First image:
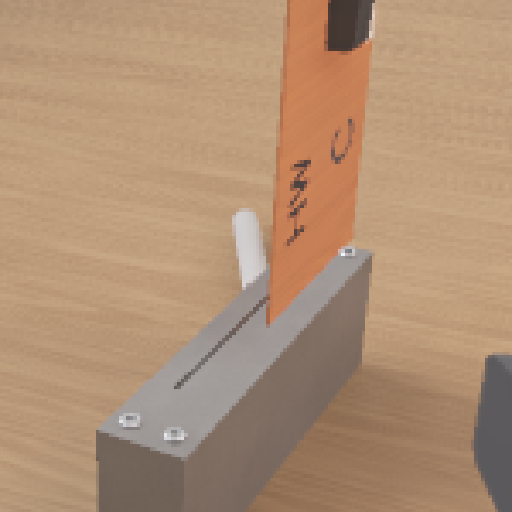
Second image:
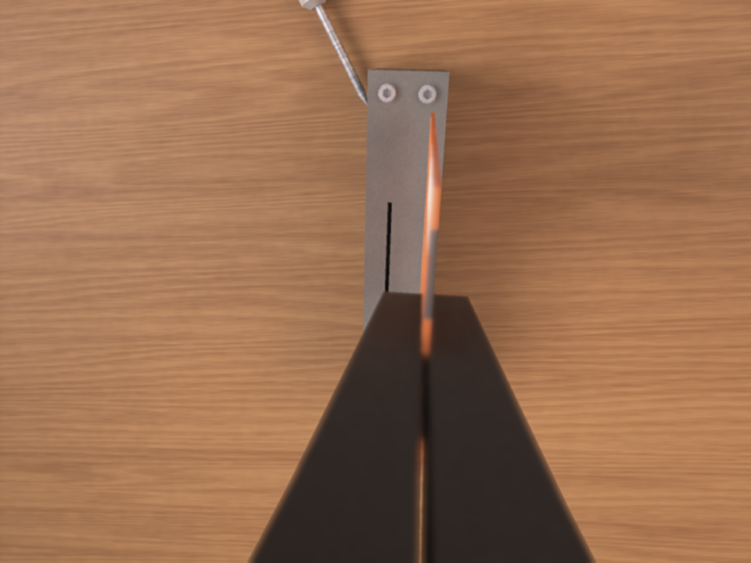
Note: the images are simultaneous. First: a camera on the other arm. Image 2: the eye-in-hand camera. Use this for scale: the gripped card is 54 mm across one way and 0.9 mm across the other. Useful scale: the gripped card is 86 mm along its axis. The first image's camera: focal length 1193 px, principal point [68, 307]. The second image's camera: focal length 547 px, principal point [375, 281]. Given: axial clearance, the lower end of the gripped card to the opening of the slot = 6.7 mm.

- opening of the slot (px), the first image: [228, 336]
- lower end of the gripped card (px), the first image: [312, 279]
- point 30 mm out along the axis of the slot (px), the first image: [234, 221]
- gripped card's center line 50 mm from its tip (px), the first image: [328, 83]
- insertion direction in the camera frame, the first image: [0.02, 0.88, 0.47]
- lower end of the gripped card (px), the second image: [426, 216]
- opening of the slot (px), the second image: [386, 291]
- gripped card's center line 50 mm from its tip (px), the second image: [424, 289]
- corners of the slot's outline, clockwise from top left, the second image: [387, 206], [391, 206], [385, 367], [382, 367]
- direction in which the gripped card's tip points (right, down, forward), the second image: [0.09, -0.38, 0.92]
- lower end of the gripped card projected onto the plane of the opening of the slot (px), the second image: [426, 210]
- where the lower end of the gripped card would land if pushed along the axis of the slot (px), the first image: [309, 303]
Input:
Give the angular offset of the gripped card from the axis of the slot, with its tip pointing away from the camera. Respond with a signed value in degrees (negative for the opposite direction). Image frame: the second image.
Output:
0
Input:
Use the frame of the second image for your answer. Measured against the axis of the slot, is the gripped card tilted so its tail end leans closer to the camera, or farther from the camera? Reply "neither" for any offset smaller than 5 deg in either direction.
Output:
neither
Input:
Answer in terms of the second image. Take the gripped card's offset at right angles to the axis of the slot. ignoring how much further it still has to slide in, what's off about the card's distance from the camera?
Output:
it's too close
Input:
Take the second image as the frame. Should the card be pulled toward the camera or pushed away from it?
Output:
pushed
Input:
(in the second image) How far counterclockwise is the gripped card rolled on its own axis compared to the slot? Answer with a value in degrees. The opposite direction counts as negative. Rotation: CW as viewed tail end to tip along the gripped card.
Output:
0
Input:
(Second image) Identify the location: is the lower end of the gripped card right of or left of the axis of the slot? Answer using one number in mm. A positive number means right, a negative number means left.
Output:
+8.5
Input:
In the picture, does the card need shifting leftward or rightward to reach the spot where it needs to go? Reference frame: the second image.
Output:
It needs shifting leftward.
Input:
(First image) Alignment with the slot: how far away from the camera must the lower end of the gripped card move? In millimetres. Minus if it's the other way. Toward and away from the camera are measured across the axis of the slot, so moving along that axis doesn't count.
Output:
-19.7
